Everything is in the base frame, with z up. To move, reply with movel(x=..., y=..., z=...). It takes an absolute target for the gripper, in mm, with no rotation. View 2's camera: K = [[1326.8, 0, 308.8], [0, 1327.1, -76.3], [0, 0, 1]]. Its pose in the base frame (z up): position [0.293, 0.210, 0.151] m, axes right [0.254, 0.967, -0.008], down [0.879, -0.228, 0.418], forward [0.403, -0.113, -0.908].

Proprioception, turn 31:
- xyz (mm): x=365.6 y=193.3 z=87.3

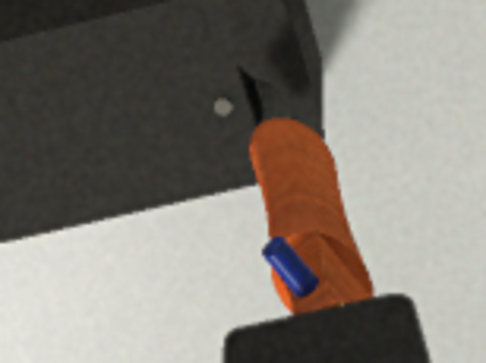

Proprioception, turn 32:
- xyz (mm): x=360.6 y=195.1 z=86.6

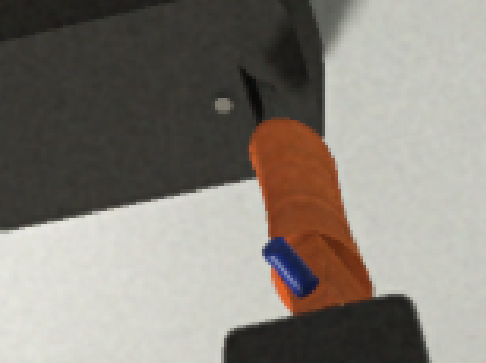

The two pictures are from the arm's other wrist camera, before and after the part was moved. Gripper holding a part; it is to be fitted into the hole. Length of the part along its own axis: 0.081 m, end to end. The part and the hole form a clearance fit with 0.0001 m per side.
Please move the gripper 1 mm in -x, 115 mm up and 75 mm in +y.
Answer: movel(x=359.6, y=270.1, z=201.6)
